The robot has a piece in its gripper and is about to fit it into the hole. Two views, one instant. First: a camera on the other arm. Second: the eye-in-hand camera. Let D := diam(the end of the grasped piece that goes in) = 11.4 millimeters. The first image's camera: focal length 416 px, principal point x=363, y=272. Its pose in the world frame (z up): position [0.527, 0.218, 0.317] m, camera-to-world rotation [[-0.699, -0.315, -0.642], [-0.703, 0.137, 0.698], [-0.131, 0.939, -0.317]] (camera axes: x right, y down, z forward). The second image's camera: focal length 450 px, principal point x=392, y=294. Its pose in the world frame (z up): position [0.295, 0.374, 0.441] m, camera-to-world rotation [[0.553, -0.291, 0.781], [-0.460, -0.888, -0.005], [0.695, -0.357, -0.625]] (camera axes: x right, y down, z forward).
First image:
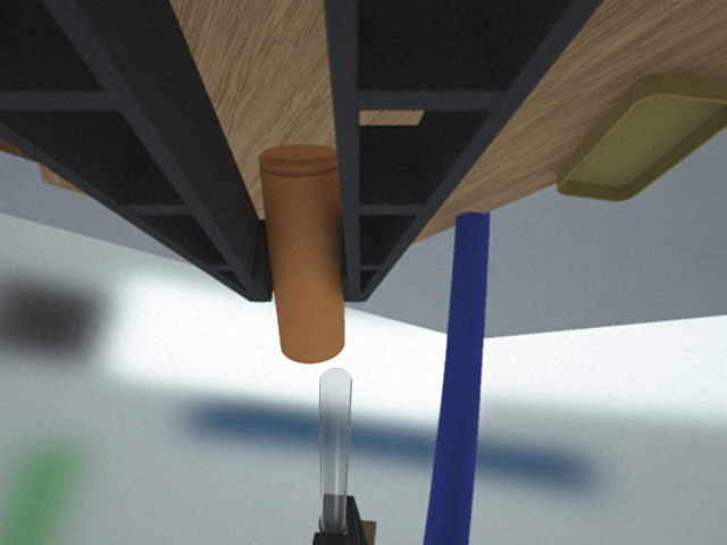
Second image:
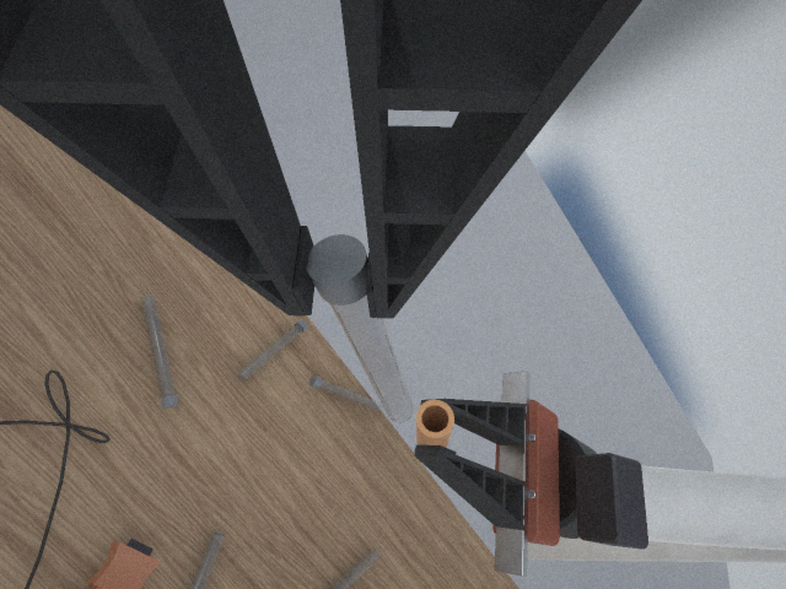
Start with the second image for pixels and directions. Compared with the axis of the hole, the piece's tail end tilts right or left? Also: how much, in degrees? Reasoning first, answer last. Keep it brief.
Leading end at x=400, y=409
50 mm back along its center line: x=380, y=362
If it were straight, that would be at x=394, y=371
The difference has a component of 14.3 px left
At about 3.06 px/mm, that's 14.3 / 3.06 = 4.7 mm
Its tail end leans asin(4.7 / 50) = 5° that way, so its leading end points right
So: Left, 5°
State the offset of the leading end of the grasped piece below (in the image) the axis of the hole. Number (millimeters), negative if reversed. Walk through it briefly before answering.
Leading end at x=400, y=409, hole at x=435, y=418
Gap along the axis ≈ 26.7 mm
Pushed straight in, it lands at x=402, y=423
Its miss has a component of 4.9 px toward the bottom of the picture
Scale that way ≈ 2.14 px/mm
Offset = 4.9 / 2.14 = 2.3 mm
So: 2.3
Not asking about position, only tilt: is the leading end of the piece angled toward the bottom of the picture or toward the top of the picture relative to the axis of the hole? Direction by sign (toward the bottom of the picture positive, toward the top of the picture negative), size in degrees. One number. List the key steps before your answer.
Leading end at x=400, y=409
50 mm back along its center line: x=380, y=362
If it were straight, that would be at x=394, y=371
The difference has a component of 9.6 px toward the top of the picture
At about 2.93 px/mm, that's 9.6 / 2.93 = 3.3 mm
Its tail end leans asin(3.3 / 50) = 4° that way, so its leading end points toward the bottom of the picture
So: 4
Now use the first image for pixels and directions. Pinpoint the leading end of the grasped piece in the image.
x=335, y=378
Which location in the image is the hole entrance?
x=313, y=342
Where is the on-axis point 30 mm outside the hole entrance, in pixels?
x=318, y=420
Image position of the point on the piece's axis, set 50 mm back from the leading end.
x=334, y=463
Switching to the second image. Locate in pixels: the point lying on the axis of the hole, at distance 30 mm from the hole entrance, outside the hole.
x=437, y=401
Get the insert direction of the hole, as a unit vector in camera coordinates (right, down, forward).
[0.05, 0.47, 0.88]
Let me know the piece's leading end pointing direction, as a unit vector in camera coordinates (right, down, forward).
[0.15, 0.52, 0.84]
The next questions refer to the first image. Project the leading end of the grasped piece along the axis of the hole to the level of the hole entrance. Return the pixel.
x=333, y=313
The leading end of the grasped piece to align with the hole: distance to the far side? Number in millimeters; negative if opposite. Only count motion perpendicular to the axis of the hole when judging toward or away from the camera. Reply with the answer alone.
-14.4
